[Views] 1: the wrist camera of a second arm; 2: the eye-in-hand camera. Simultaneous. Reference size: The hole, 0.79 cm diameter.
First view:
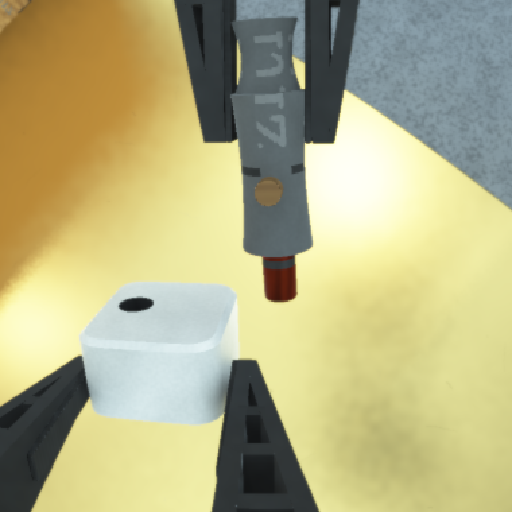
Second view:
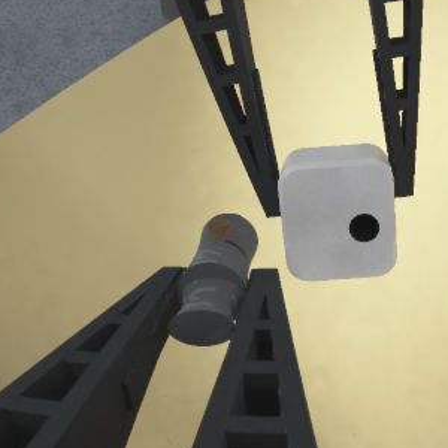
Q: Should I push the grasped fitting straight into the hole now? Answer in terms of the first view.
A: No. Tilt the grasped fitting's back end 3° to the right, pivoting on its tip. Move the grasped fitting 32.4 mm to the left and 13.0 mm further from the camera. Then guide it straight in.
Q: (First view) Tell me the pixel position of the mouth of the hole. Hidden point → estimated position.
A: (135, 304)
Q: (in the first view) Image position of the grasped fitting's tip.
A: (281, 295)
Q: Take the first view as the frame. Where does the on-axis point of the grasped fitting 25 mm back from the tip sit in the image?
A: (274, 179)
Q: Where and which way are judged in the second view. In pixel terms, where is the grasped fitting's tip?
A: (234, 225)
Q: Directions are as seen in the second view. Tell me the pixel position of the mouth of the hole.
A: (364, 228)
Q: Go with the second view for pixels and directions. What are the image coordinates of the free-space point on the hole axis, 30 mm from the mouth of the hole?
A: (370, 275)
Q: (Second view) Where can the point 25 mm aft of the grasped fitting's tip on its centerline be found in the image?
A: (222, 261)
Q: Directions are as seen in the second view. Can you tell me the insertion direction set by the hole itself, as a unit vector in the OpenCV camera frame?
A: [-0.02, -0.23, 0.97]
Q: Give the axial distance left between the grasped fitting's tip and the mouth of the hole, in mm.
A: 5.7
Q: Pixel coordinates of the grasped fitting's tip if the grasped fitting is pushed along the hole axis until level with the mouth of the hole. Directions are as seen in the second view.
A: (237, 218)
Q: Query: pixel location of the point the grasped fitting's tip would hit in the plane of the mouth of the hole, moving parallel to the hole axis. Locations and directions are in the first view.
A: (281, 320)
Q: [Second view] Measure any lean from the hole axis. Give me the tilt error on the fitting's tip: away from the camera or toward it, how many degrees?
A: Away from the camera, 2°
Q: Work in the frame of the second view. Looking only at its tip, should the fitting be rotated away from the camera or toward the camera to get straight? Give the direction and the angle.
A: Toward the camera, 2°
